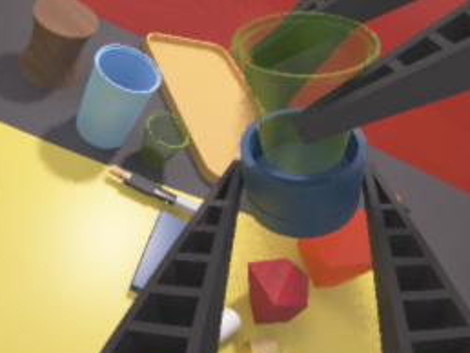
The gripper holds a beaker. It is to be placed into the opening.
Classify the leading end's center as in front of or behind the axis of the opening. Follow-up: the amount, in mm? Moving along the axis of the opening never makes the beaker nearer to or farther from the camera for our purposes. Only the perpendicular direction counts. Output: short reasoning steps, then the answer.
Leading end at (303, 146), opening at (303, 142)
Gap along the axis ≈ 5.8 mm
Pushed straight in, it lands at (303, 161)
Its miss has a component of 19.5 px toward the viewer
Scale that way ≈ 2.08 px/mm
Offset = 19.5 / 2.08 = 9.4 mm
So: 9.4 mm in front
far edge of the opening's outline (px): (304, 111)
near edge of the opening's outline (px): (302, 180)
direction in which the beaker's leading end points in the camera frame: [-0.02, 0.76, 0.65]
